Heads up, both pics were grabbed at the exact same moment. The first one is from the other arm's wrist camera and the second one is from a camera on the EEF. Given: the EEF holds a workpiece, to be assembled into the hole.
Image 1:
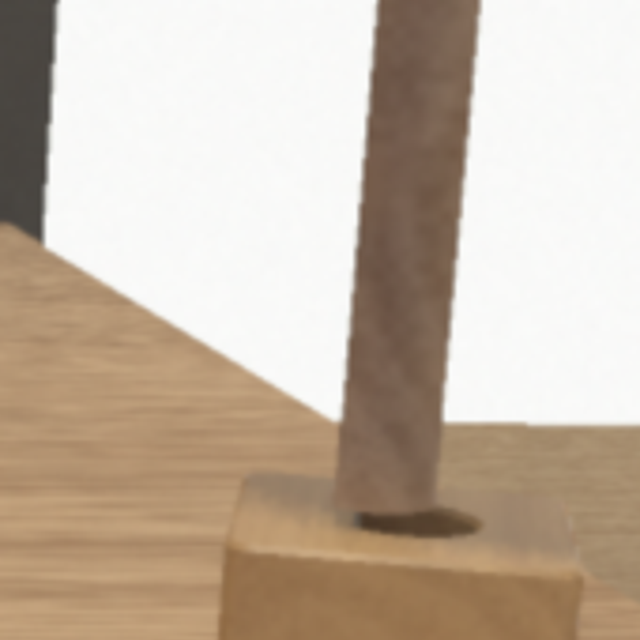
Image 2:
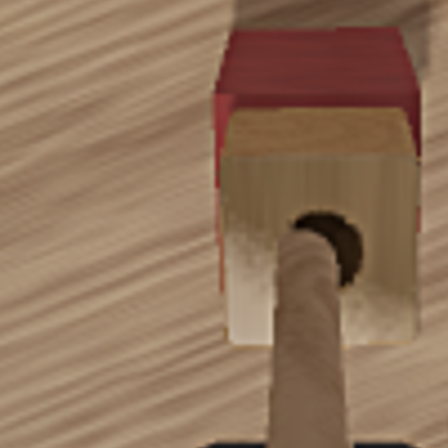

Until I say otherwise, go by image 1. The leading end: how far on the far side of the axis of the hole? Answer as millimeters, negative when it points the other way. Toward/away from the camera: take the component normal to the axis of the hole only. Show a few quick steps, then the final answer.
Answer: Image 1: leading end at (371, 498), hole at (405, 518)
Image 2: leading end at (300, 266), hole at (320, 254)
Let g be the gap along the axis, d the offset away from image 1's camera, and s the offset to the right in image 1
s ≈ -2.4 mm
In image 1 it looks 1.1 mm out along the axis: 0.98 g + 0.22 d = 1.1
In image 2 it looks 1.3 mm out along the axis: 0.29 g - 0.96 d + 0.03 s = 1.3
Solving: g = 1.4 mm, d = -1.0 mm
So: -1.0
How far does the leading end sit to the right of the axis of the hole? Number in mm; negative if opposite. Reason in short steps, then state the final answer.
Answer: Leading end at (371, 498), hole at (405, 518)
Gap along the axis ≈ 1.4 mm
Pushed straight in, it lands at (369, 518)
Its miss has a component of 35.5 px to the left
Scale that way ≈ 15.04 px/mm
Offset = 35.5 / 15.04 = 2.4 mm
So: -2.4
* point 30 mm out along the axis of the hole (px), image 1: (446, 67)
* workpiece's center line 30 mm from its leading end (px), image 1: (411, 43)
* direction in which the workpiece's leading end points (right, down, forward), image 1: [-0.09, 0.98, 0.20]
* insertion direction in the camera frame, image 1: [-0.09, 0.98, 0.20]
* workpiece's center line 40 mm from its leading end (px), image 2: (298, 396)
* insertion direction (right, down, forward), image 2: [-0.03, -0.40, 0.91]
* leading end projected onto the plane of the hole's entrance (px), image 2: (300, 262)
